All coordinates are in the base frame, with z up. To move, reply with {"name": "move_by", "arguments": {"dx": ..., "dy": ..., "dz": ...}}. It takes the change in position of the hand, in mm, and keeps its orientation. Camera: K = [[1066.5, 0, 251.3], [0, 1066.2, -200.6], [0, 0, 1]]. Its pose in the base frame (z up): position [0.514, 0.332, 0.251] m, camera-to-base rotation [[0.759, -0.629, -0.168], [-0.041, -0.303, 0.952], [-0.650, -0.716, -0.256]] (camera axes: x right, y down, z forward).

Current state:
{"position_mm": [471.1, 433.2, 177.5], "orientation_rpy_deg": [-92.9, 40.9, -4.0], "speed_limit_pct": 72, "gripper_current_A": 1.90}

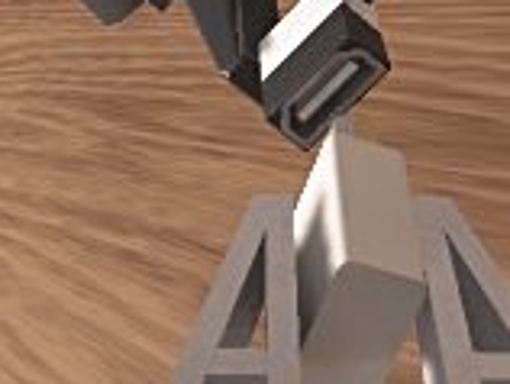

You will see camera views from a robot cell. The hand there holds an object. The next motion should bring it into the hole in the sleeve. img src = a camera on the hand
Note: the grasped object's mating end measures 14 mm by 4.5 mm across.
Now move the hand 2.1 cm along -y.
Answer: {"name": "move_by", "arguments": {"dx": 0.0, "dy": -21.0, "dz": 0.0}}
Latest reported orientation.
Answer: [-92.9, 40.9, -4.0]
